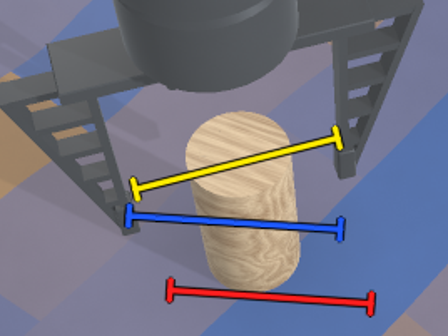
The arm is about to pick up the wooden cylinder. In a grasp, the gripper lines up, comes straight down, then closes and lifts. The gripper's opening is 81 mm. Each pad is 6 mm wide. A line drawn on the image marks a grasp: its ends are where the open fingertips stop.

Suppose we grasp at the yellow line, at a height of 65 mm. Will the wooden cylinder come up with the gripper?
Yes
